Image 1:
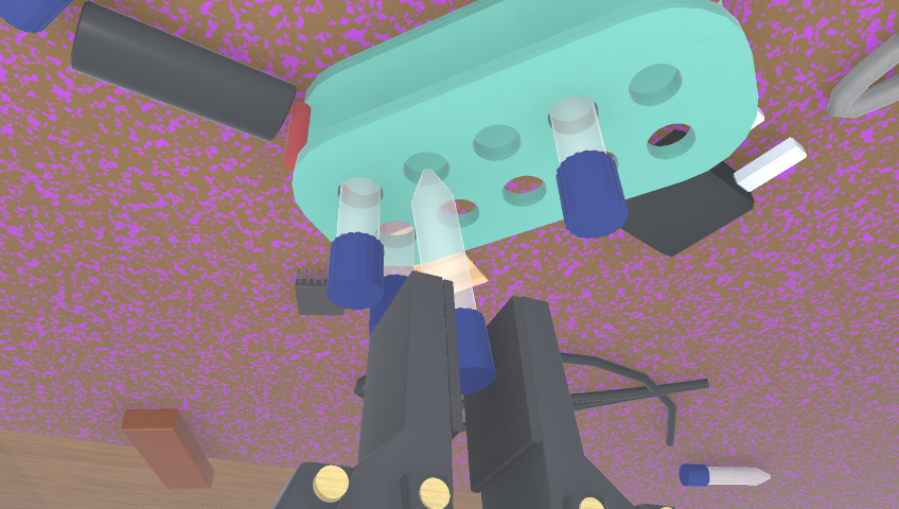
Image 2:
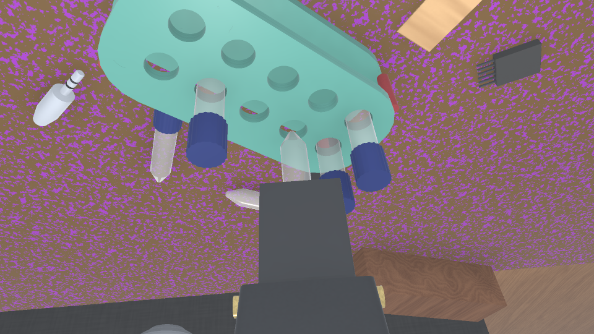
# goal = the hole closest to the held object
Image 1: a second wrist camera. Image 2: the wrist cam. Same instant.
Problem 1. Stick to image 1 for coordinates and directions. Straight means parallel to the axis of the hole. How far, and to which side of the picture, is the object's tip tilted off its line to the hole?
6° to the left
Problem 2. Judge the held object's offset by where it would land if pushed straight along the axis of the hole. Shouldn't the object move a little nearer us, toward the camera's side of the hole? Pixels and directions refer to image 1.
No
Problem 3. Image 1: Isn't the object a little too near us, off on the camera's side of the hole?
Yes
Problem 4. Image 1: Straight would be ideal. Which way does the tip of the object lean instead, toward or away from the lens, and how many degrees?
Toward the lens, 3°
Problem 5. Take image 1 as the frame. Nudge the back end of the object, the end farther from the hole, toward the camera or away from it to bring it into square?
Toward the camera
